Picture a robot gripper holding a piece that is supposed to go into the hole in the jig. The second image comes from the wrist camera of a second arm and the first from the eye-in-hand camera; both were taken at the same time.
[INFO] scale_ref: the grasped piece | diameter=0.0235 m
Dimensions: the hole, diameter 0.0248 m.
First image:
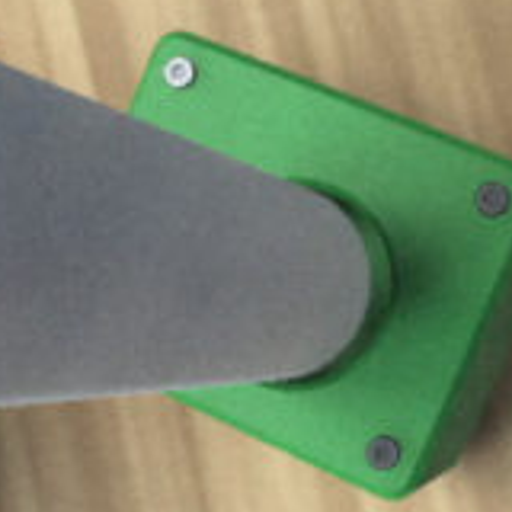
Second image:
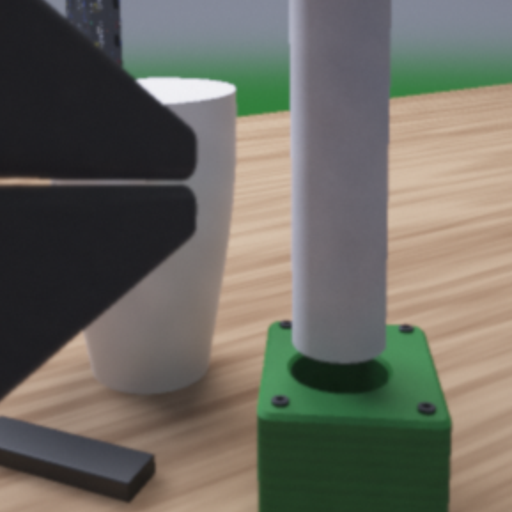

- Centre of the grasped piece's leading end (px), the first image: [275, 281]
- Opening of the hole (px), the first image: [292, 284]
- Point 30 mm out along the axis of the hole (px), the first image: [228, 274]
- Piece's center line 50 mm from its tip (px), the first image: [141, 261]
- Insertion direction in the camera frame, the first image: [0.46, 0.13, 0.88]
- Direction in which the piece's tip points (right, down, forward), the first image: [0.47, 0.13, 0.88]
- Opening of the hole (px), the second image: [339, 368]
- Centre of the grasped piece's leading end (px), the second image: [338, 341]
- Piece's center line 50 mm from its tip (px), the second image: [339, 149]
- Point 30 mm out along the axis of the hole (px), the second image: [340, 256]
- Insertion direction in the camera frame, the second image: [0.03, 0.98, 0.19]
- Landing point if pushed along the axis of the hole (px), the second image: [338, 367]
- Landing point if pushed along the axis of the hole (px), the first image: [288, 283]

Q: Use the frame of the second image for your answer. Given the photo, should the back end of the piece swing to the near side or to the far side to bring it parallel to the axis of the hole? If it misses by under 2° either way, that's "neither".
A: neither
